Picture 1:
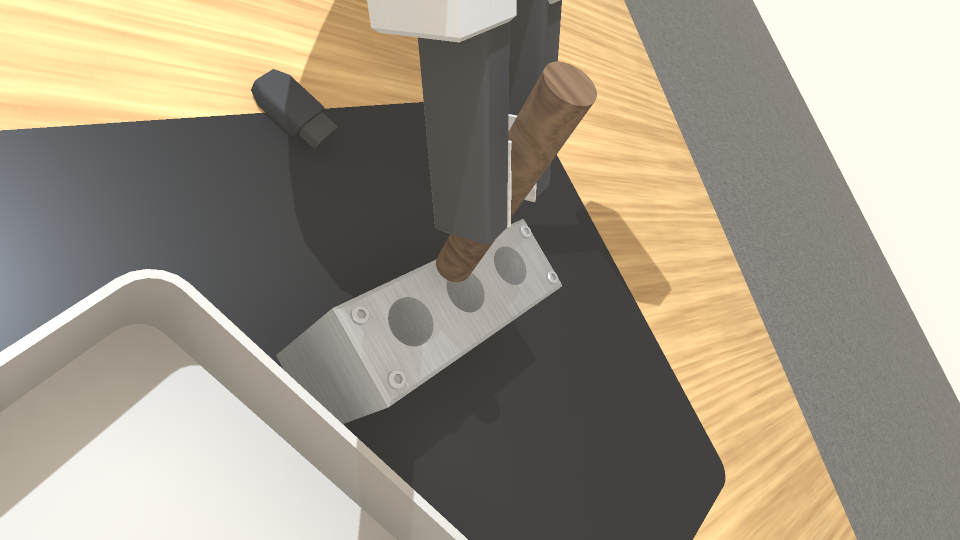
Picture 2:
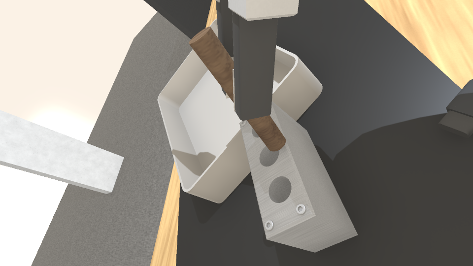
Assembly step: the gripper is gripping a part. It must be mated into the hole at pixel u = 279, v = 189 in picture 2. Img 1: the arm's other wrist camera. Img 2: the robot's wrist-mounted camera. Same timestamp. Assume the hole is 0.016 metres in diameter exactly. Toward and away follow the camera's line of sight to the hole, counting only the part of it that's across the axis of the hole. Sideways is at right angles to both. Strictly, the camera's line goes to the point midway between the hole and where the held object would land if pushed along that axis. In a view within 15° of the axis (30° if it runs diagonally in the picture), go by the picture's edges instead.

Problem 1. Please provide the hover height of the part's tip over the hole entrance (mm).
3.0 mm

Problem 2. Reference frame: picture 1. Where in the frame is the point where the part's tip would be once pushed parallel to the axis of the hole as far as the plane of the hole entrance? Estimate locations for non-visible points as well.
[449, 268]

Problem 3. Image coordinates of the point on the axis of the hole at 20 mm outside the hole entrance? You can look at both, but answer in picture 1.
[546, 244]

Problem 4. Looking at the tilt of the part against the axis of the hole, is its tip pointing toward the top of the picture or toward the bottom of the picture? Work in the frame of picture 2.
down

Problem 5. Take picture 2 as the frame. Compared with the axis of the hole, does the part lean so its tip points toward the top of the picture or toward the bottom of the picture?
down

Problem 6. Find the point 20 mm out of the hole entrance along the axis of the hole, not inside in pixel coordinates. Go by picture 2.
[258, 178]

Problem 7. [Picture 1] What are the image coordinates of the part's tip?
[453, 265]

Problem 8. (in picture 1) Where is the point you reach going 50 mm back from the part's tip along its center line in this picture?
[512, 174]

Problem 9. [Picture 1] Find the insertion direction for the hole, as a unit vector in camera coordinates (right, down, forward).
[-0.59, 0.37, 0.72]

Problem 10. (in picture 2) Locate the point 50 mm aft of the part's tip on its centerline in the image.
[234, 84]

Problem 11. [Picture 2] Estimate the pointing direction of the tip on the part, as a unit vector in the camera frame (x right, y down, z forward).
[0.53, 0.65, 0.54]

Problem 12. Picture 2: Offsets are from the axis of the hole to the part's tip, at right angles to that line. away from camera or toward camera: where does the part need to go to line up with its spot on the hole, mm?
toward camera, 17.8 mm

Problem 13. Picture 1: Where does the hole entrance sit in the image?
[510, 265]

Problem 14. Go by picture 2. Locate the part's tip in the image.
[276, 143]

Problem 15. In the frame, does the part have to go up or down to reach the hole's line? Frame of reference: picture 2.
It has to go down in the frame.

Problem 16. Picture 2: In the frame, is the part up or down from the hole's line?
It's up from the line in the frame.

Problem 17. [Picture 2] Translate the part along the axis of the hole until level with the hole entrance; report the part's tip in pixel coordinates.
[279, 145]
